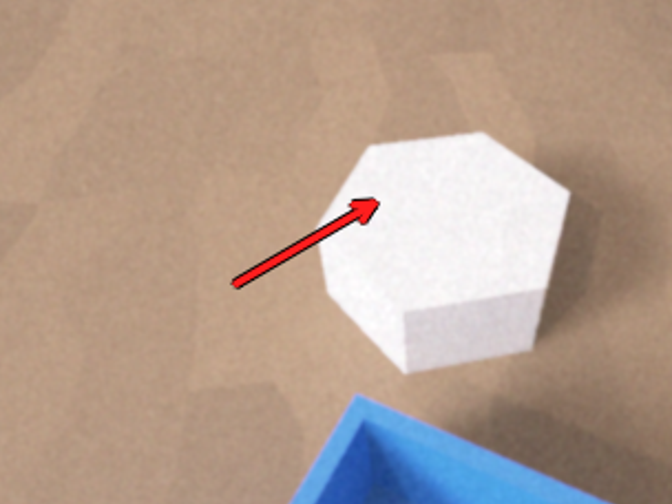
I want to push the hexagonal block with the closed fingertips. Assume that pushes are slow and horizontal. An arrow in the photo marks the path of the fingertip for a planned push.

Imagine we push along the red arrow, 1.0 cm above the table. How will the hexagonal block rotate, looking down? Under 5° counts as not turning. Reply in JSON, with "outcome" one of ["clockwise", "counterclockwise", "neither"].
{"outcome": "clockwise"}

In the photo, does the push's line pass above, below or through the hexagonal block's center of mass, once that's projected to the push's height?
Above it

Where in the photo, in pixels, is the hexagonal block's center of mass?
[446, 243]

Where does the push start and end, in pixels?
From [236, 283] to [373, 203]
